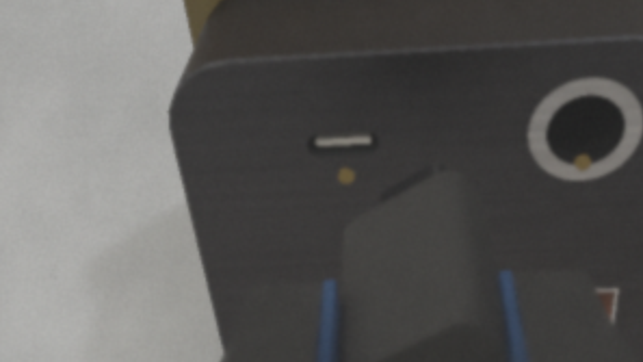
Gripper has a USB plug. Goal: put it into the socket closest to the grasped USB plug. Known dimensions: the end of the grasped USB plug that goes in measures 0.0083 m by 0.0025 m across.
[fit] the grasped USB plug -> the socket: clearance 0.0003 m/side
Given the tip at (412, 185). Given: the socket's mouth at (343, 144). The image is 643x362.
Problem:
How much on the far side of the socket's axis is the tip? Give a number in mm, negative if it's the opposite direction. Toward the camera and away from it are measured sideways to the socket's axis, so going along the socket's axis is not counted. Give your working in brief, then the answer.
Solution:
Tip at (412, 185), socket at (343, 144)
Gap along the axis ≈ 11.4 mm
Pushed straight in, it lands at (410, 135)
Its miss has a component of 10.0 px nearer to the camera
Scale that way ≈ 7.24 px/mm
Offset = 10.0 / 7.24 = 1.4 mm
=> -1.4

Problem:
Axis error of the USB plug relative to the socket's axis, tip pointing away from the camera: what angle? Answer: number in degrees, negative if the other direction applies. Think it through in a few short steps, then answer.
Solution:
Tip at (412, 185)
20 mm back along its center line: (418, 298)
If it were straight, that would be at (418, 298)
The difference has a component of 0.0 px nearer to the camera
At about 8.38 px/mm, that's 0.0 / 8.38 = 0.0 mm
Its tail end leans asin(0.0 / 20) = 0° that way
=> 0

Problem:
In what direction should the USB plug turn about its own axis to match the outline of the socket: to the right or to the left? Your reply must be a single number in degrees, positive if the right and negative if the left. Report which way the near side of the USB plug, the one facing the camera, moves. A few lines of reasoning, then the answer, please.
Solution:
Across its tip, its midline runs from (381, 202) to (444, 167)
Matched to the socket, that would run from (375, 187) to (449, 183)
So it's rolled about 30° to the left
=> 30

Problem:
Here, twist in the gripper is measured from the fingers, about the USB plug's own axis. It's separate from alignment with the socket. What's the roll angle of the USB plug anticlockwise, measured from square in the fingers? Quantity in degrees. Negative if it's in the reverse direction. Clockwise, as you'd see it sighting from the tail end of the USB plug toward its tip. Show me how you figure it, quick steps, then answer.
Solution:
Across its tip, its midline runs from (381, 202) to (444, 167)
Square in the fingers, that would run from (375, 187) to (449, 183)
So it's rolled about 30° anticlockwise
=> 30

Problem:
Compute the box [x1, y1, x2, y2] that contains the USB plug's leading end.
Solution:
[380, 162, 445, 206]

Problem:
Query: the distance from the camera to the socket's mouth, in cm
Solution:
10.5 cm

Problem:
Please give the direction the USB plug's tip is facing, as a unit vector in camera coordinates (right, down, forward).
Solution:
[0.00, -0.61, 0.80]

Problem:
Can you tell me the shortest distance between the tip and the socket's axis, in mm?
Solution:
8.3 mm
